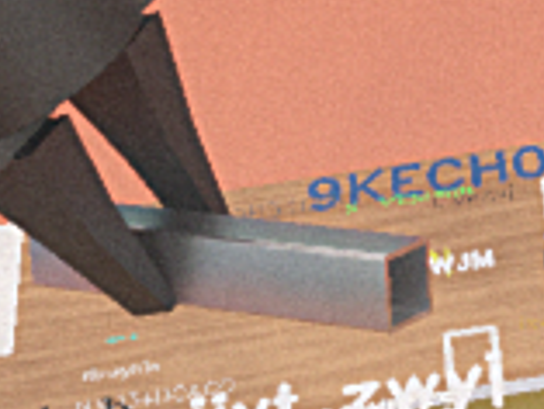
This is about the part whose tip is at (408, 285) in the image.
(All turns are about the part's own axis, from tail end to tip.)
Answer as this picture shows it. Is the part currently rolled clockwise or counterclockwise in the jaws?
clockwise
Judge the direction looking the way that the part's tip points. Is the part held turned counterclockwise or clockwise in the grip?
counterclockwise
